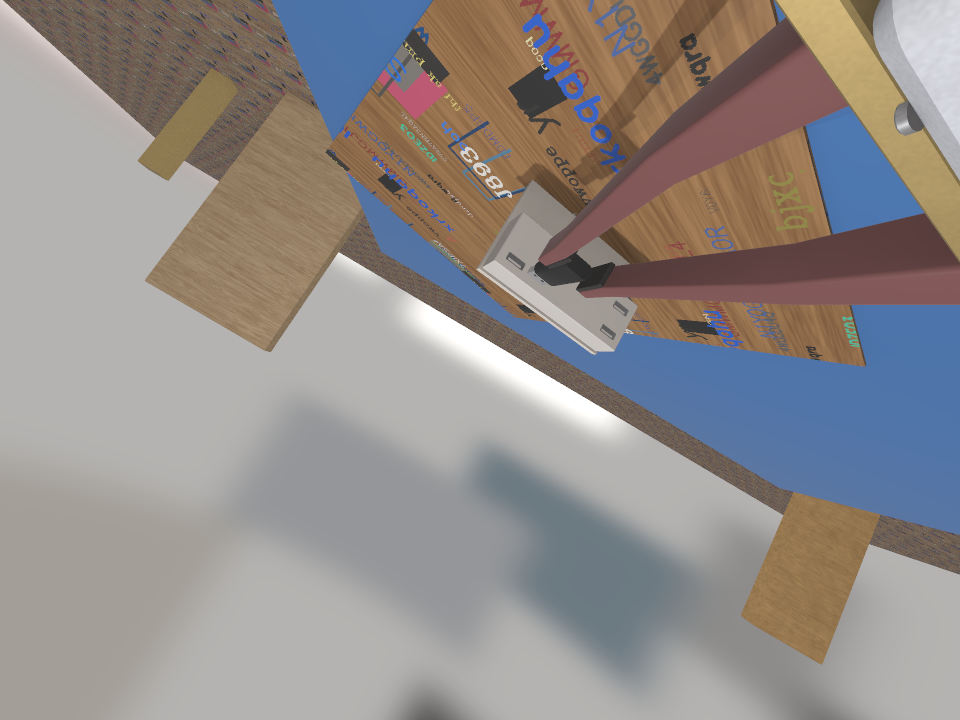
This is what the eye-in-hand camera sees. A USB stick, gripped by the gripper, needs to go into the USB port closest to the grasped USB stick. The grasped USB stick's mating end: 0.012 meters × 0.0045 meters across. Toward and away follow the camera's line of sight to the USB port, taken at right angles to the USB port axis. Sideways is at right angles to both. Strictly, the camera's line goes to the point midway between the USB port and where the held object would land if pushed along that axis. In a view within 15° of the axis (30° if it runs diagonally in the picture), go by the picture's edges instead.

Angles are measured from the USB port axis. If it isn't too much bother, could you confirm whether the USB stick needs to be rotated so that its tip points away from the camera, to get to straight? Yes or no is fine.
No

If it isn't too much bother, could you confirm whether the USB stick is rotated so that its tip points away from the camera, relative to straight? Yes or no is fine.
Yes

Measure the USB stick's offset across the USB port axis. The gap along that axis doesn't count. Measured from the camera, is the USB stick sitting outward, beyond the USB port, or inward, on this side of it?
Outward

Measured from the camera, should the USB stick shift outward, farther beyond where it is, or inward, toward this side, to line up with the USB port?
Inward

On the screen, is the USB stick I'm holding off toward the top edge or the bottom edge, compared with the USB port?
bottom

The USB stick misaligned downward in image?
Yes

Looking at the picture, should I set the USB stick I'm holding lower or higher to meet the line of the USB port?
higher

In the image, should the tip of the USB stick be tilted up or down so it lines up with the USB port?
down

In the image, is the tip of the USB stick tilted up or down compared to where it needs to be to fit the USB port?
up
